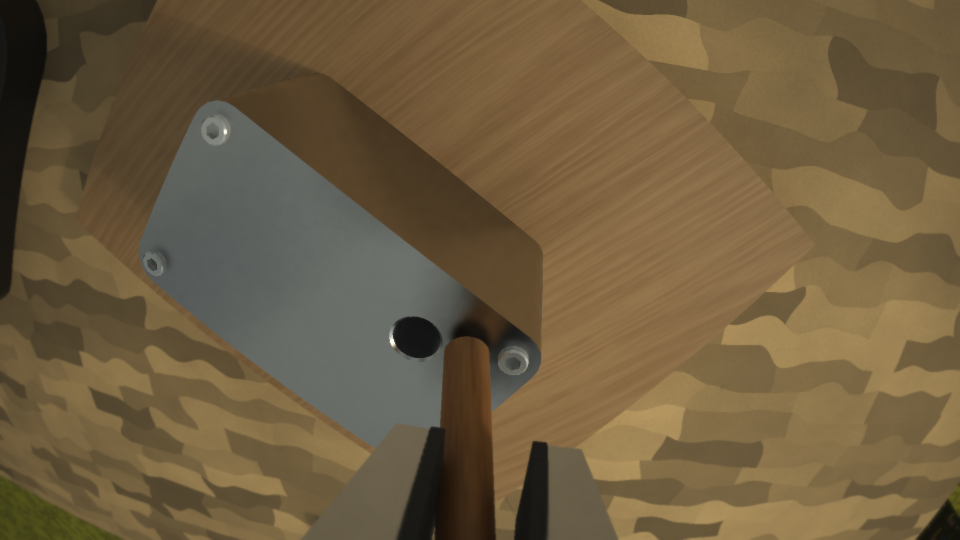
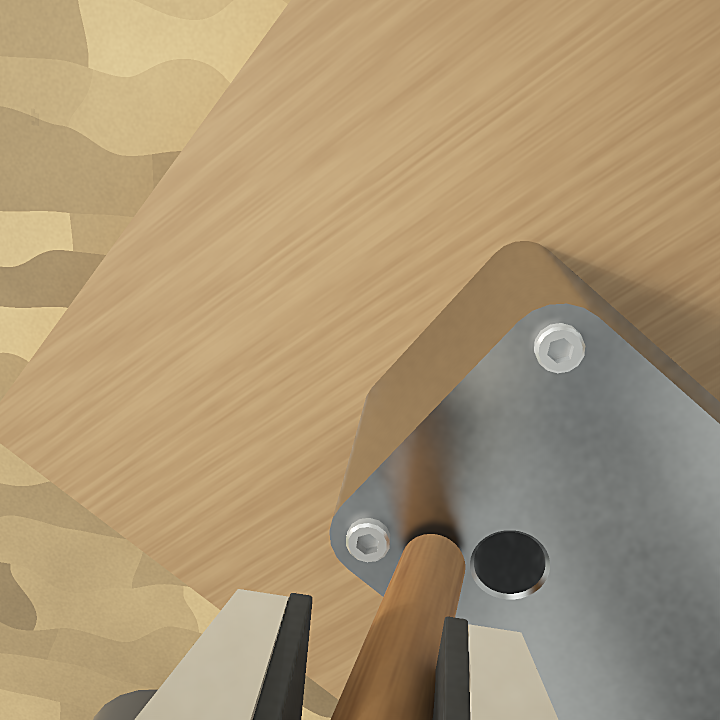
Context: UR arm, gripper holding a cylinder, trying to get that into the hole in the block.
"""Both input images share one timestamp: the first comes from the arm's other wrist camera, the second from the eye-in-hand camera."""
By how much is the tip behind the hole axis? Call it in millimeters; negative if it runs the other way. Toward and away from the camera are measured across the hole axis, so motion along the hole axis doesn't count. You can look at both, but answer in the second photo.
-1.8
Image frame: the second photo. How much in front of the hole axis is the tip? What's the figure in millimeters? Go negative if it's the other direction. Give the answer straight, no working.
1.8
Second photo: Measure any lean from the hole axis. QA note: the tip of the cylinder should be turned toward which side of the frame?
Left
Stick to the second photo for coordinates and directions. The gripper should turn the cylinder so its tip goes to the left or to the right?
So the tip goes to the left.
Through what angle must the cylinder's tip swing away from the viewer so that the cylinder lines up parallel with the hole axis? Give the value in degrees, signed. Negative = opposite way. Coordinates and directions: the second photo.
-9
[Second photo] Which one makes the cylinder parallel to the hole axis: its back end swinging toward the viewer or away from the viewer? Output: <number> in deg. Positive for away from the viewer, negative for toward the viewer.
9
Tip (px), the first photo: (466, 353)
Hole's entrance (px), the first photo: (415, 339)
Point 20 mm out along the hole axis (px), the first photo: (388, 409)
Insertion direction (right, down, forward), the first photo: [0.11, -0.43, 0.89]
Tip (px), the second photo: (432, 564)
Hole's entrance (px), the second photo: (509, 565)
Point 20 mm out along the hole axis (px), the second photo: (525, 672)
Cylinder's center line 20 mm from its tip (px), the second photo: (406, 645)
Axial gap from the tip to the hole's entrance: 2.2 mm
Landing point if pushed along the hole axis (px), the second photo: (433, 555)
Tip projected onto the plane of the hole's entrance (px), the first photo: (468, 346)
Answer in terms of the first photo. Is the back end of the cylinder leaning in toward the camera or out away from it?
away
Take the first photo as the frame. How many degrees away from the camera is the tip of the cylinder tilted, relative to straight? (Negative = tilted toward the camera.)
-6°
